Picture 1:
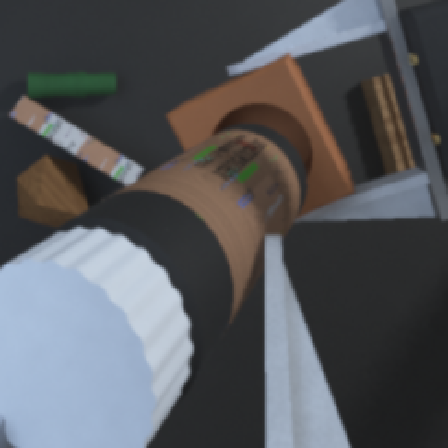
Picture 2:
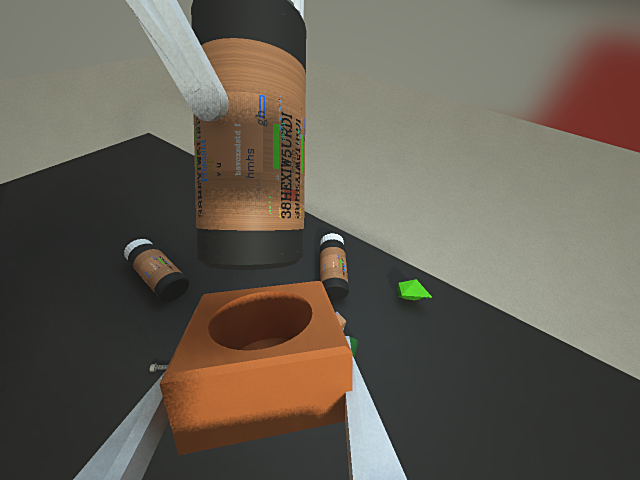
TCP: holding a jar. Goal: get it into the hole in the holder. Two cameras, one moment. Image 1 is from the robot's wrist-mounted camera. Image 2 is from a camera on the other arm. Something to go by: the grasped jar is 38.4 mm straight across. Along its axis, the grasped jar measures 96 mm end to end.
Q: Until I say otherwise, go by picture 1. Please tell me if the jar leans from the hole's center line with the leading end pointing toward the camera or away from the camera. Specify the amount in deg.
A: Toward, 4.5 deg
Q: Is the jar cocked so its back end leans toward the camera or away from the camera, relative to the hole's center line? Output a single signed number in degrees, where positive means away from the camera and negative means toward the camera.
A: 4.5
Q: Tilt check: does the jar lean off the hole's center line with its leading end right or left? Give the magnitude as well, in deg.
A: Right, 11.8 deg
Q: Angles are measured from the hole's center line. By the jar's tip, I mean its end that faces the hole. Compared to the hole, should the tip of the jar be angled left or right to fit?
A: Left.
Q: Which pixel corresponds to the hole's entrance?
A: (259, 154)
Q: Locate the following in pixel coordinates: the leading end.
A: (253, 177)
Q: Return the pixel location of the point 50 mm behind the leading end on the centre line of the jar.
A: (187, 241)
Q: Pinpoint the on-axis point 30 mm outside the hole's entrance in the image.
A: (250, 180)
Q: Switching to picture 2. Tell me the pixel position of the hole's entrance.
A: (262, 315)
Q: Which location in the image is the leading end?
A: (252, 260)
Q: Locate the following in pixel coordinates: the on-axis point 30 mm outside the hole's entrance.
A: (253, 245)
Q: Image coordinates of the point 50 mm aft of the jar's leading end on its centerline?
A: (252, 124)
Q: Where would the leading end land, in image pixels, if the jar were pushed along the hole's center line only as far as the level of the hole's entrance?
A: (259, 315)
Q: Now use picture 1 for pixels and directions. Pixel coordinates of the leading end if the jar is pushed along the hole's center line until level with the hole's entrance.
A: (260, 157)
